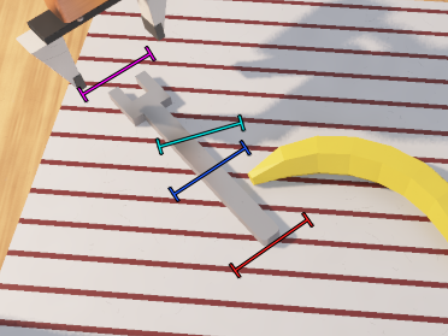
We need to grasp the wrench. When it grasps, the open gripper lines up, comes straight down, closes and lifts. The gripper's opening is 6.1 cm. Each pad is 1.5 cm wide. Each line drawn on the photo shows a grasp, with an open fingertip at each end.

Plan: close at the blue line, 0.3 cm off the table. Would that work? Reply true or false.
true
